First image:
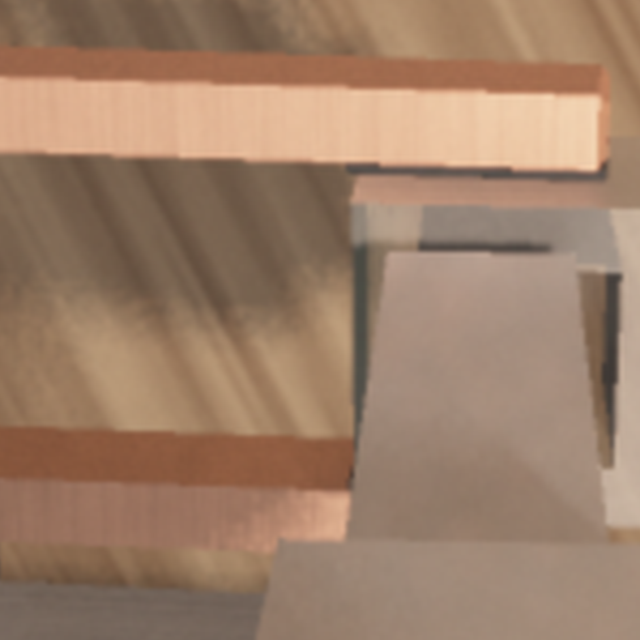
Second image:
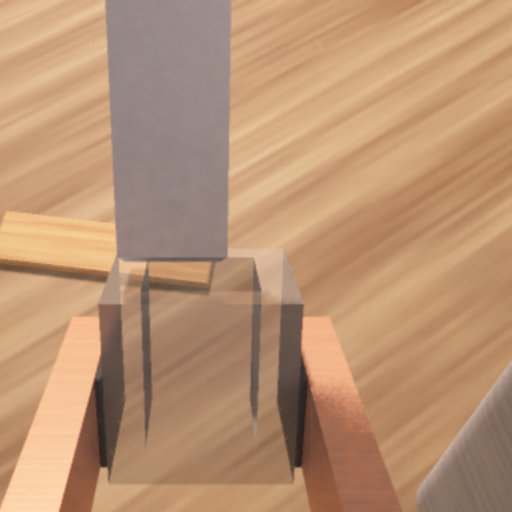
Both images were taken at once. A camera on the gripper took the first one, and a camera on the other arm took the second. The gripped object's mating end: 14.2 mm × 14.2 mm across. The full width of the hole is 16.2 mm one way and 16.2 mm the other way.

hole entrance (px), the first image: (516, 370)
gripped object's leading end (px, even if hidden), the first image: (479, 340)
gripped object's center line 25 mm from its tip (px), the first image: (478, 443)
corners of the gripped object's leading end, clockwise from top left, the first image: (400, 260), (561, 263), (556, 417), (400, 414)
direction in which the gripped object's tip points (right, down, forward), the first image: [-0.01, -0.44, 0.90]
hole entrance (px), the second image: (201, 273)
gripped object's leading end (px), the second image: (174, 249)
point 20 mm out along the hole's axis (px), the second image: (201, 127)
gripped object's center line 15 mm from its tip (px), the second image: (172, 136)
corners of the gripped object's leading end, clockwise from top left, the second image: (133, 238), (218, 238), (219, 262), (125, 262)
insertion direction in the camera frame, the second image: [0.00, 0.92, 0.40]
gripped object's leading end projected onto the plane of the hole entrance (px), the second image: (174, 279)
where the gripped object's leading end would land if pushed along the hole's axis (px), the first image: (480, 324)
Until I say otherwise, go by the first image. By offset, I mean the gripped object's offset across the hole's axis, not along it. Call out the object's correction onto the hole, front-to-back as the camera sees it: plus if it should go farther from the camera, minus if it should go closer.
+4 mm
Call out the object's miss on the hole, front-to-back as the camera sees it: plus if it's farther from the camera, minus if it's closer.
-4 mm
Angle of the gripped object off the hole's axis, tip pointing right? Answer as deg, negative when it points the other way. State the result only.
0
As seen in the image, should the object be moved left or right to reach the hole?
Right
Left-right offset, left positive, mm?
3 mm
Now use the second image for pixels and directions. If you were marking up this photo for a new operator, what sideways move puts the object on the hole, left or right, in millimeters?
Right, 4 mm
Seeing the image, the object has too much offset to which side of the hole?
The left
